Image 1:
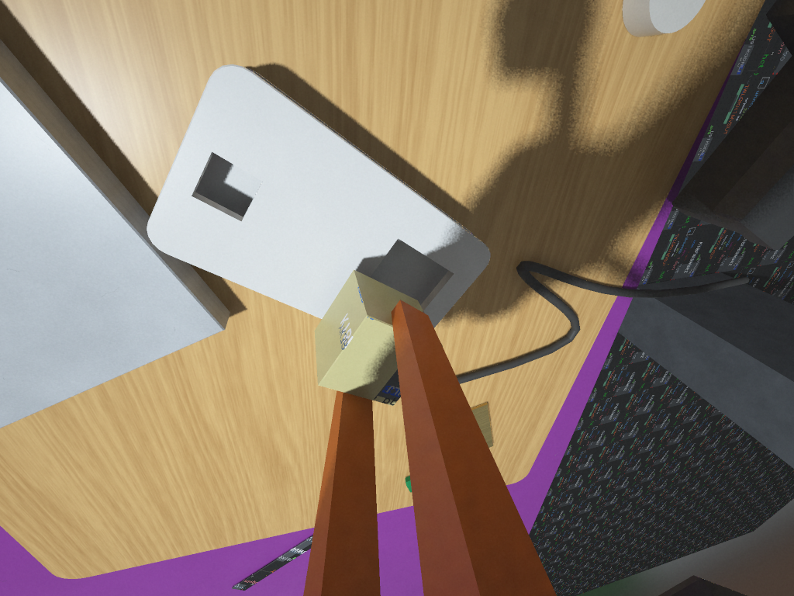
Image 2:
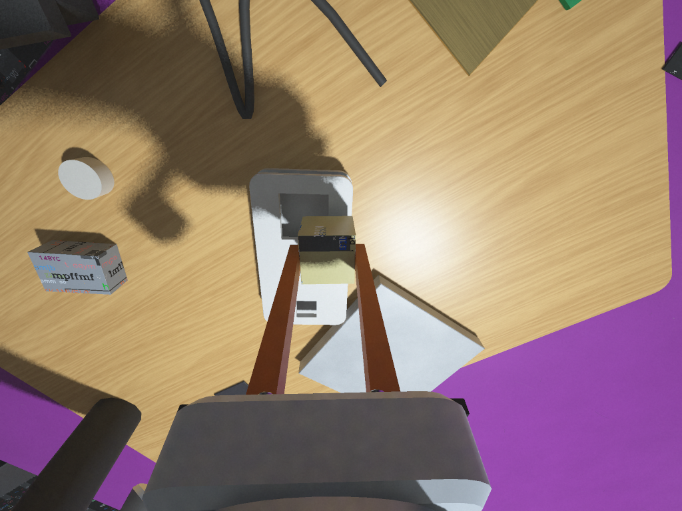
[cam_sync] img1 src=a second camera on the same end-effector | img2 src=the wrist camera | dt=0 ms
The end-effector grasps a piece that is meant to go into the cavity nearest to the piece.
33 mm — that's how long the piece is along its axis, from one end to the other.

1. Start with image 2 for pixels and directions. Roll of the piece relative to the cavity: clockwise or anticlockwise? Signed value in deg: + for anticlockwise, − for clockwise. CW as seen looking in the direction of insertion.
2
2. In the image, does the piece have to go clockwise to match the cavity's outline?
Yes.
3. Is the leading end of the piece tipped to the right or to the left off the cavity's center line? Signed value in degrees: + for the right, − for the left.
0
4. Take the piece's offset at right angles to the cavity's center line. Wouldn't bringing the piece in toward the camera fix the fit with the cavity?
Yes
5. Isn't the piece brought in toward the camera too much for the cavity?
No
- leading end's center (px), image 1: x=366, y=314
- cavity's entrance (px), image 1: x=405, y=286
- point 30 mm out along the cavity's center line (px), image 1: x=424, y=323
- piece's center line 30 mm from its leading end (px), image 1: x=380, y=360
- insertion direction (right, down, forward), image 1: [-0.24, -0.52, 0.82]
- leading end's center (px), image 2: x=328, y=238
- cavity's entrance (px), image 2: x=304, y=217
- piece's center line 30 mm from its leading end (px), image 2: x=327, y=258
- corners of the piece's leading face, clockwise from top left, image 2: x=302, y=216, x=352, y=215, x=351, y=259, x=305, y=259
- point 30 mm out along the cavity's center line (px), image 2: x=299, y=234
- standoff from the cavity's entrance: 8.9 mm
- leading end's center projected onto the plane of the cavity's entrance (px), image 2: x=328, y=233
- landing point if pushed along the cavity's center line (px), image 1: x=363, y=304
